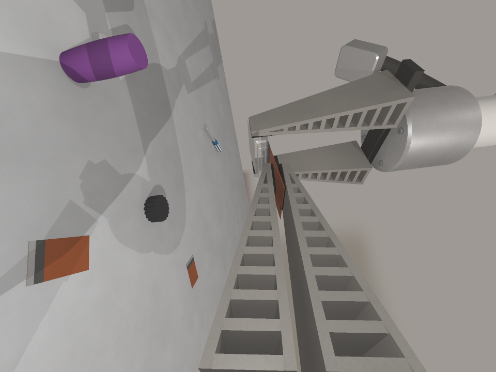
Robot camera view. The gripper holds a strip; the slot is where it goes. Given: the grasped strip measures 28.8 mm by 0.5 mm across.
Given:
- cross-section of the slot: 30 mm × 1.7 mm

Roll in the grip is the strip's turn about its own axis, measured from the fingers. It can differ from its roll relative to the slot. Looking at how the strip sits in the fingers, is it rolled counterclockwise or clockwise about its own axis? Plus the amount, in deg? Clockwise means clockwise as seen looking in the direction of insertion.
counterclockwise, 1°

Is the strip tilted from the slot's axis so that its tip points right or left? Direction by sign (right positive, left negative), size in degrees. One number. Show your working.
Tip at [266, 155]
30 mm back along its center line: [276, 185]
If it were straight, that would be at [277, 188]
The difference has a component of 0.3 px left
At about 1.62 px/mm, that's 0.3 / 1.62 = 0.2 mm
Its back end leans asin(0.2 / 30) = 0° that way
So: 0

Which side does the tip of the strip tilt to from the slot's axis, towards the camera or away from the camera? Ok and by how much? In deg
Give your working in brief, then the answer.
Tip at [266, 155]
30 mm back along its center line: [276, 185]
If it were straight, that would be at [277, 188]
The difference has a component of 3.0 px towards the camera
At about 0.91 px/mm, that's 3.0 / 0.91 = 3.3 mm
Its back end leans asin(3.3 / 30) = 6° that way, so its tip points away from the camera
So: away, 6°

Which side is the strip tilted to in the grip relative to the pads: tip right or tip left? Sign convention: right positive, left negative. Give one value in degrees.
-9

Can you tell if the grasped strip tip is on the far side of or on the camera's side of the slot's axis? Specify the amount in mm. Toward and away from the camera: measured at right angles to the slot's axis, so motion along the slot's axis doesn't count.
camera's side, 14.1 mm

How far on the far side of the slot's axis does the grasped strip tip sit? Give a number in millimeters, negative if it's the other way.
-14.1
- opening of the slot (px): [263, 165]
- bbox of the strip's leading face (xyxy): [265, 139, 267, 169]
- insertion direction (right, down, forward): [-0.18, -0.78, 0.60]
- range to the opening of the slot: 17.0 cm
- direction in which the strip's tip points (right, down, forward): [-0.14, -0.72, 0.68]
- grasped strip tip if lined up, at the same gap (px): [265, 169]
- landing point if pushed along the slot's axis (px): [264, 151]
